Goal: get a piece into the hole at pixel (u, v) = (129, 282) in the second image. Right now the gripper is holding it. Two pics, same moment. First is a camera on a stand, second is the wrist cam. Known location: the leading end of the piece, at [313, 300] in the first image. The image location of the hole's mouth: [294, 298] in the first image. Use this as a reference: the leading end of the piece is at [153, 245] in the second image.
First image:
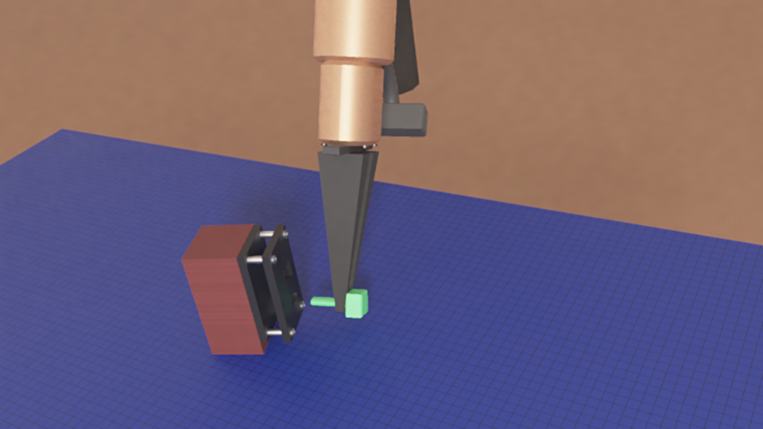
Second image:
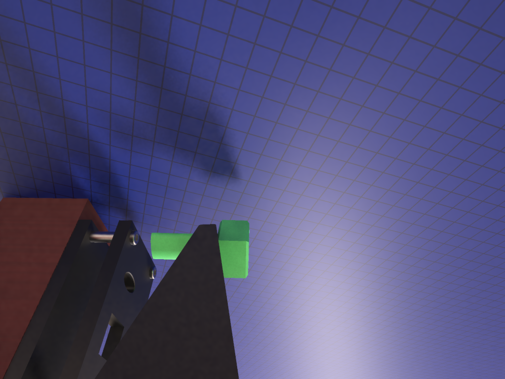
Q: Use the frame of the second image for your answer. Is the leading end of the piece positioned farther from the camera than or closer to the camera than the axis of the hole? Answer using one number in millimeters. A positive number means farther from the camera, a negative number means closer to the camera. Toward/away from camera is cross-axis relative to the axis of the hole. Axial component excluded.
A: -4.3
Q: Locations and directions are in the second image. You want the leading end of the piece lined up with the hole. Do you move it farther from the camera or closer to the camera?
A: Farther
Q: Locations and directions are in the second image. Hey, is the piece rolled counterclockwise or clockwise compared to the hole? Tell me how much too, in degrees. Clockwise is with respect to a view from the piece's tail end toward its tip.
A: Clockwise, 26.3 degrees
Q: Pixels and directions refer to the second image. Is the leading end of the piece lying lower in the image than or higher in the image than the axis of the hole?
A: Higher
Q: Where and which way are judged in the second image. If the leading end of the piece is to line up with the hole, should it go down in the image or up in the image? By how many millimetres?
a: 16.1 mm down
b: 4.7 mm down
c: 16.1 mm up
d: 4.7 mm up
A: a
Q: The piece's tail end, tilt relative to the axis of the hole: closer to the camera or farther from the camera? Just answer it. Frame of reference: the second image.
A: Farther
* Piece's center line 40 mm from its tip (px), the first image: [362, 303]
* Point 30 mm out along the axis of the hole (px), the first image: [331, 297]
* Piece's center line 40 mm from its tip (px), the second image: [244, 248]
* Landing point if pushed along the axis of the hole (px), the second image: [129, 245]
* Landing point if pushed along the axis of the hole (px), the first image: [300, 300]
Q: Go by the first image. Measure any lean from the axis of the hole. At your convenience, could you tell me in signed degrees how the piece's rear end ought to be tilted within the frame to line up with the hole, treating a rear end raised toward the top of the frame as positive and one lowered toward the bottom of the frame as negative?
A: +3.4°
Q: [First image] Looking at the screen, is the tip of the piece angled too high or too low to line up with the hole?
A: Too high
